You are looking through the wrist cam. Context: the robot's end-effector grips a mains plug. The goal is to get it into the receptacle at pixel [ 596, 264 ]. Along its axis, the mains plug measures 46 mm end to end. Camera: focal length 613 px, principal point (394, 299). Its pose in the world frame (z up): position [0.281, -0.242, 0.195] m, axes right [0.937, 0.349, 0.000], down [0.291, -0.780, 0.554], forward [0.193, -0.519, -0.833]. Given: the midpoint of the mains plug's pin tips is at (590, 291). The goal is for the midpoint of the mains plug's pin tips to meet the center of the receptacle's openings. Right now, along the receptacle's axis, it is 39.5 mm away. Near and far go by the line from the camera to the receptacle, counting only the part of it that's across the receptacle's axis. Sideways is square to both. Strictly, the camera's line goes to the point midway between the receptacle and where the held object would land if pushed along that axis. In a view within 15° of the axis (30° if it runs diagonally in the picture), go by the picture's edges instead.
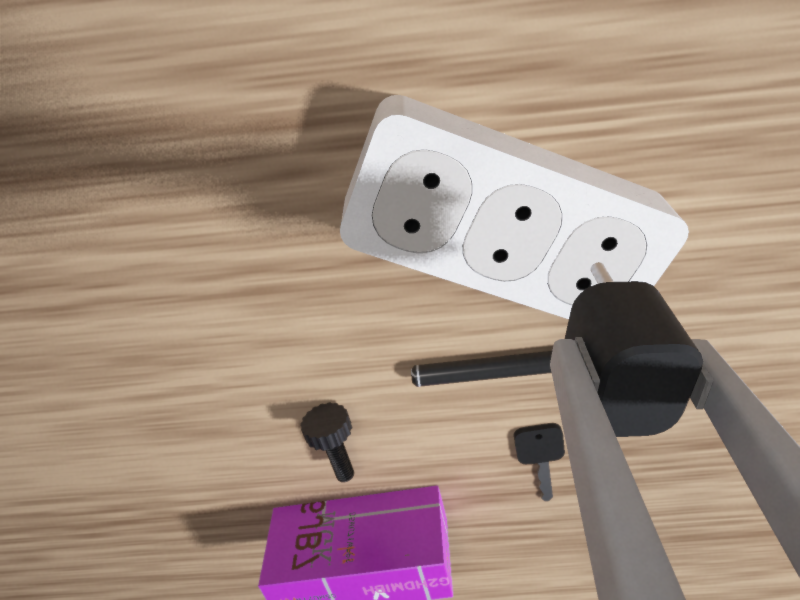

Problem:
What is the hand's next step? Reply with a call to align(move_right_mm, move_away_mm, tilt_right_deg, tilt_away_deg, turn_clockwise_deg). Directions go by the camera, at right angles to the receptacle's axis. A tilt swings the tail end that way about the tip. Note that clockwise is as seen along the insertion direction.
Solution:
align(5.8, 18.9, -1, -4, 20)
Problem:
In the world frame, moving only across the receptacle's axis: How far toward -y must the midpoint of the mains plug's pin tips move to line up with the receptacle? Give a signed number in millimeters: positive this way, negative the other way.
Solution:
6.9
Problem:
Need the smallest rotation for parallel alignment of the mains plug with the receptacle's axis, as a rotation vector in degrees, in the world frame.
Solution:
[-2, -4, 0]
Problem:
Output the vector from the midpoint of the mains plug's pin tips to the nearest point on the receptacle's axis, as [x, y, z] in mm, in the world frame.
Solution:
[18.5, -6.9, 0.0]
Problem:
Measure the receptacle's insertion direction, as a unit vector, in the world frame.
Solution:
[0.00, 0.00, -1.00]
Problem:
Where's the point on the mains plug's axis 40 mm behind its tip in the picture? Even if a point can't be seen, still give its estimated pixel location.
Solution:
(637, 379)
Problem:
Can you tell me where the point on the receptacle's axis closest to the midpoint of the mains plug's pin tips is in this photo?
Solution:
(629, 324)
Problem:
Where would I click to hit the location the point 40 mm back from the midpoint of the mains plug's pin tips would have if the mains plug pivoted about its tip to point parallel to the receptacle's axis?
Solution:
(631, 373)
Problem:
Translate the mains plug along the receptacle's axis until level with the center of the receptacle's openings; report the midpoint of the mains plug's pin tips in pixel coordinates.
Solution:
(562, 234)
